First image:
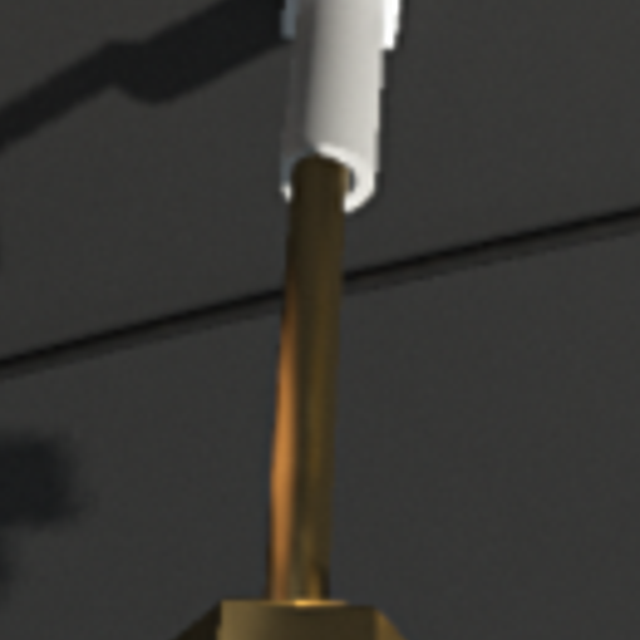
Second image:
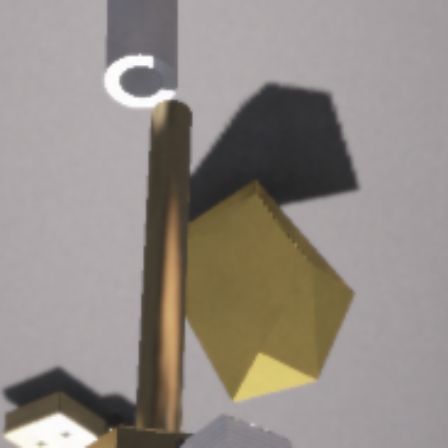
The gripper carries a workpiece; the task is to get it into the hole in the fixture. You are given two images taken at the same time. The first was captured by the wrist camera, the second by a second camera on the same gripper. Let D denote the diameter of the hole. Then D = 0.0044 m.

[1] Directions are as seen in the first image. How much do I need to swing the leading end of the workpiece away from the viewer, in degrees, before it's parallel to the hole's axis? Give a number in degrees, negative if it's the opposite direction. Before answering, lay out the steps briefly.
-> Leading end at (319, 168)
30 mm back along its center line: (300, 516)
If it were straight, that would be at (292, 509)
The difference has a component of 6.8 px away from the viewer
At about 9.08 px/mm, that's 6.8 / 9.08 = 0.7 mm
Its back end leans asin(0.7 / 30) = 1° that way, so its leading end points toward the viewer
Answer: 1
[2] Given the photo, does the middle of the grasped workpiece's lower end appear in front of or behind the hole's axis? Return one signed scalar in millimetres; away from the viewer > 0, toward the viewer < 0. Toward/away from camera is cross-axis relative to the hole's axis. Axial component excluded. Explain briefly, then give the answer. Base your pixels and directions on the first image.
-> The first image: leading end at (319, 168), hole at (327, 179)
The second image: leading end at (171, 110), hole at (141, 82)
Let g be the gap along the axis, d the offset away from the first image's camera, and s the offset to the right in the first image
s ≈ -0.6 mm
In the first image it looks -0.8 mm out along the axis: 0.71 g + 0.7 d = -0.8
In the second image it looks 2.6 mm out along the axis: 0.72 g - 0.43 d + 0.55 s = 2.6
Solving: g = 2.1 mm, d = -3.3 mm
Answer: -3.3
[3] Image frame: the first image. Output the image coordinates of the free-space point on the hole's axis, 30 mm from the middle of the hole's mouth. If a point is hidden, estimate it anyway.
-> (302, 511)
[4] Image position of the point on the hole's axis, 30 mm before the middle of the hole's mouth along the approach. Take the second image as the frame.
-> (137, 337)
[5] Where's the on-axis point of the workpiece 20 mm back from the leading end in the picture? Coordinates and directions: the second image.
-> (164, 276)
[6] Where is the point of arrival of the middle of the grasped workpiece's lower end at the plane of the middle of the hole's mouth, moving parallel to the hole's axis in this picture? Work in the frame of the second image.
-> (171, 94)
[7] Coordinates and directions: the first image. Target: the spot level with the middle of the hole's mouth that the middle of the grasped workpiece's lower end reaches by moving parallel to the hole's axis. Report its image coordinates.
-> (321, 147)
